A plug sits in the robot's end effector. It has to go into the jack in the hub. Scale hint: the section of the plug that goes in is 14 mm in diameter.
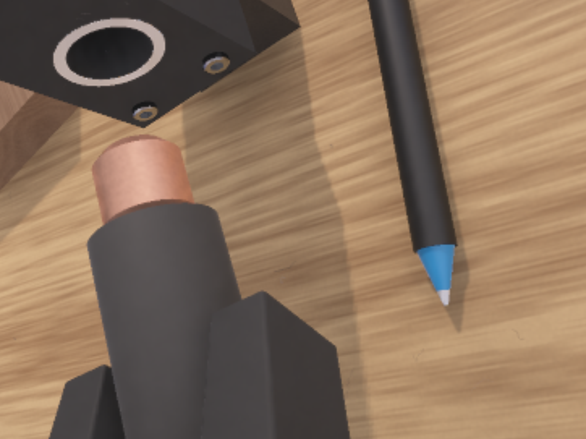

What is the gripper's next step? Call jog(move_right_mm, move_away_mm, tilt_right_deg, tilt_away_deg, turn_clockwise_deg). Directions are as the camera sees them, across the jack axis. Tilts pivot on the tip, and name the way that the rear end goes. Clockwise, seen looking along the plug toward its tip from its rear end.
jog(-0.1, -0.2, 0, 0, 0)
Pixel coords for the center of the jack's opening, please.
[110, 54]
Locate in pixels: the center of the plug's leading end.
[134, 150]
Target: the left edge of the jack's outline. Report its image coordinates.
[66, 63]
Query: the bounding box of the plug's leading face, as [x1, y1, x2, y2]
[102, 134, 164, 166]
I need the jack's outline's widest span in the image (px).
89 px
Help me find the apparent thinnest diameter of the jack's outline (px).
51 px
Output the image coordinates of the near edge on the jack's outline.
[104, 27]
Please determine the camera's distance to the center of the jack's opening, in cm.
12.5 cm
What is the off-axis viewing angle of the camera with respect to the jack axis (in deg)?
55°
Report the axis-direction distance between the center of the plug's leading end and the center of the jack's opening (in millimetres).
18.3 mm
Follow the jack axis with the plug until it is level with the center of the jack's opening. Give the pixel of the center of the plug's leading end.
[111, 54]
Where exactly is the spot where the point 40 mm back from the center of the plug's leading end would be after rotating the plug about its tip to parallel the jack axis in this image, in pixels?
[195, 408]
